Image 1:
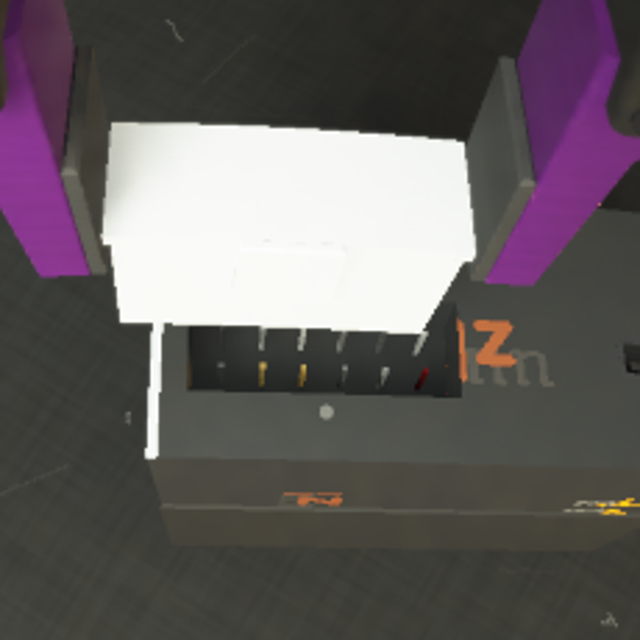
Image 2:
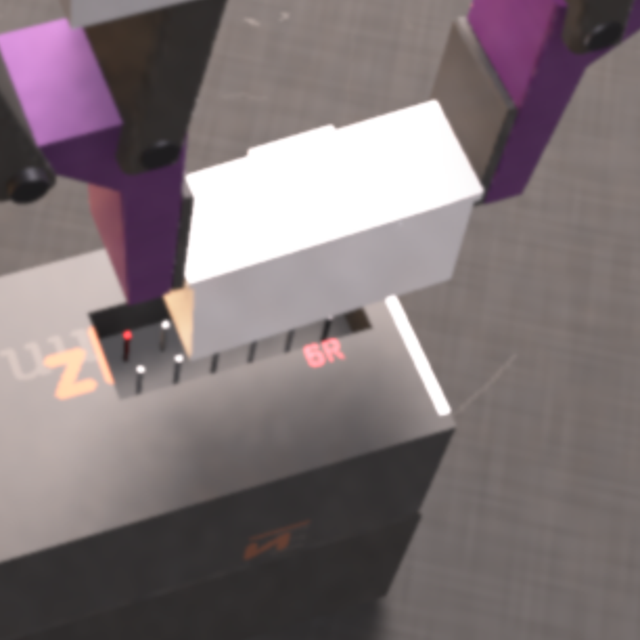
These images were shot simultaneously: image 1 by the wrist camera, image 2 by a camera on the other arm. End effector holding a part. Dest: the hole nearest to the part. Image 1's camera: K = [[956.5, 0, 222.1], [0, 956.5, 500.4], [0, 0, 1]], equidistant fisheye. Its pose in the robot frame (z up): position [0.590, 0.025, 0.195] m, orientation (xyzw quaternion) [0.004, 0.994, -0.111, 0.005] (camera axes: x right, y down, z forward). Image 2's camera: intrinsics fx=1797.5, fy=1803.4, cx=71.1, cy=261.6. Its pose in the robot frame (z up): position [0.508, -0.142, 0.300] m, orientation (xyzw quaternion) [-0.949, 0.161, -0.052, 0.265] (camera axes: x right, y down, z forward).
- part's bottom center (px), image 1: [272, 277]
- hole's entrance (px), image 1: [325, 344]
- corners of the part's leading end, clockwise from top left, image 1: [126, 225], [413, 238], [419, 334], [121, 323]
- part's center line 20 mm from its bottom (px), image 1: [288, 199]
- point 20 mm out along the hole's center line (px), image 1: [339, 284]
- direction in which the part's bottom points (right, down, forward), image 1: [-0.04, 0.23, 0.97]
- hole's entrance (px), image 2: [230, 320]
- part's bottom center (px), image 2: [302, 277]
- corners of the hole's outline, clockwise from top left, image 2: [87, 312], [334, 245], [373, 328], [119, 400]
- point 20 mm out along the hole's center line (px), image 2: [242, 249]
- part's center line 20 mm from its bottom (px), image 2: [313, 203]
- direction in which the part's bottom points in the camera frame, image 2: [0.04, 0.50, 0.87]
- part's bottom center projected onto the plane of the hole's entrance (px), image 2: [290, 326]
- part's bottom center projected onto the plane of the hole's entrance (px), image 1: [268, 319]

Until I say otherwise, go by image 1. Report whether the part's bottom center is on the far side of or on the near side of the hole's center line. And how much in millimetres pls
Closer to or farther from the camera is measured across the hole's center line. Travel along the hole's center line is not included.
far side, 2.4 mm

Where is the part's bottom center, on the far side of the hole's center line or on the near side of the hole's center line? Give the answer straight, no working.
far side

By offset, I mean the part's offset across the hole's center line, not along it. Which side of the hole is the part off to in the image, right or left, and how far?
Left, 8.7 mm

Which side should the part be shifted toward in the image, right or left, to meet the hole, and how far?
Right, 8.7 mm

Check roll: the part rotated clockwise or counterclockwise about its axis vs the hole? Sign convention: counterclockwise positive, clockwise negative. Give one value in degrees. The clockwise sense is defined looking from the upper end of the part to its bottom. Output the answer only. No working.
0

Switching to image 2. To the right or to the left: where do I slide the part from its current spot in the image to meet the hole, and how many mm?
To the left, 8.9 mm

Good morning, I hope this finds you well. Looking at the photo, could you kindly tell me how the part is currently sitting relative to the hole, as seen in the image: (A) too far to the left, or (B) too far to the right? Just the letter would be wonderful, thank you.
B
